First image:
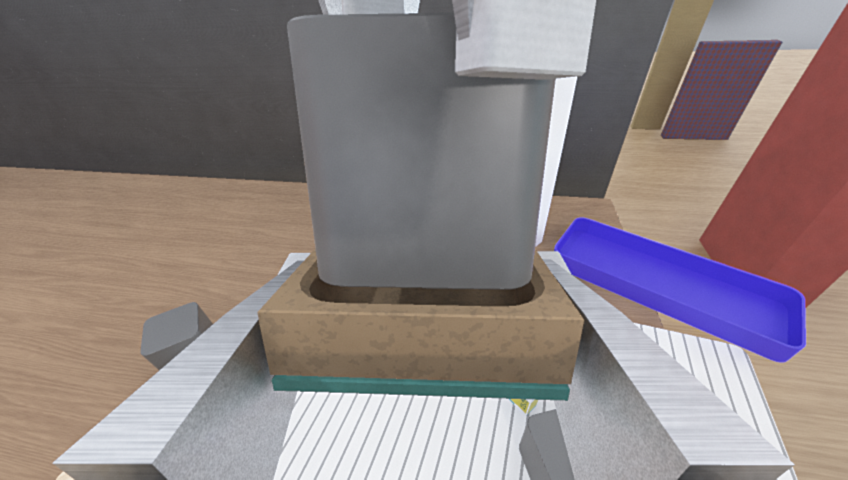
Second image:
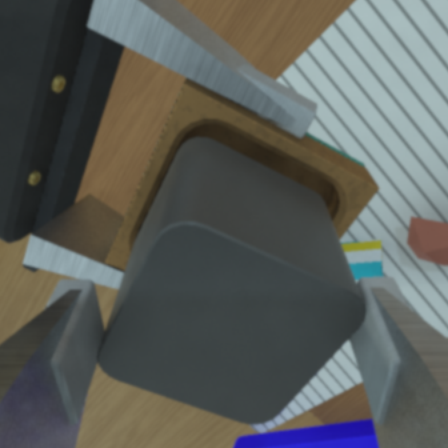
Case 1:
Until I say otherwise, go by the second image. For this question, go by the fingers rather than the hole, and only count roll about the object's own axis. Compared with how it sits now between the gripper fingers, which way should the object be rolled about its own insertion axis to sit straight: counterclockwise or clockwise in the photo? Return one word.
counterclockwise
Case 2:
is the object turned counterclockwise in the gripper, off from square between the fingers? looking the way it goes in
no
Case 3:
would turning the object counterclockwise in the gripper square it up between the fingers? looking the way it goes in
yes
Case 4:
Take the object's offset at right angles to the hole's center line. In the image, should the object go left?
No
